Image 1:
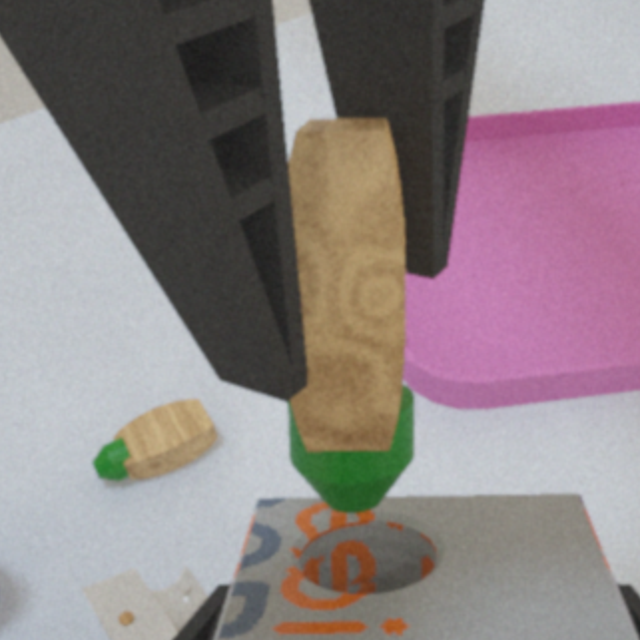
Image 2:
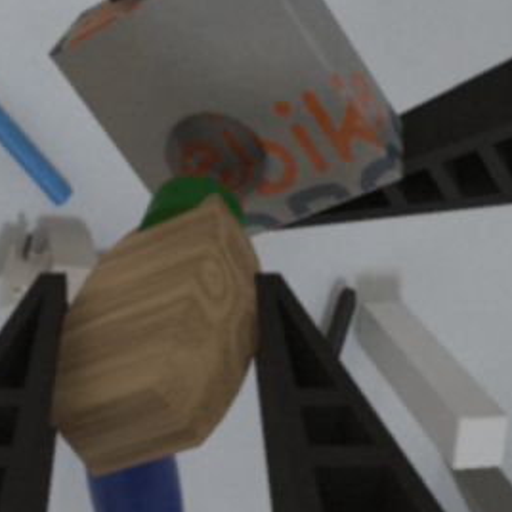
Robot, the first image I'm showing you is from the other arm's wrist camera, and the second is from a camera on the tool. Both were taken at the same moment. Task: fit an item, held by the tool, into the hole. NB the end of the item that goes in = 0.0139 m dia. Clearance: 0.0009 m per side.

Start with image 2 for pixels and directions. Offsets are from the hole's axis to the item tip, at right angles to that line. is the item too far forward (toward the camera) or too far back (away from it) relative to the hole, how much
too far back, 2.0 mm
